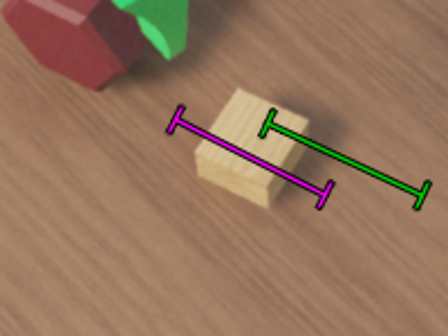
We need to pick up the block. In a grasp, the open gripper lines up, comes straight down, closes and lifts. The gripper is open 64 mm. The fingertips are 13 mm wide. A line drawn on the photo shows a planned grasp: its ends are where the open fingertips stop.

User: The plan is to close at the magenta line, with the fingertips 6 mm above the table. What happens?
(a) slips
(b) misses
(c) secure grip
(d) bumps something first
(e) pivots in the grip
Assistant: c
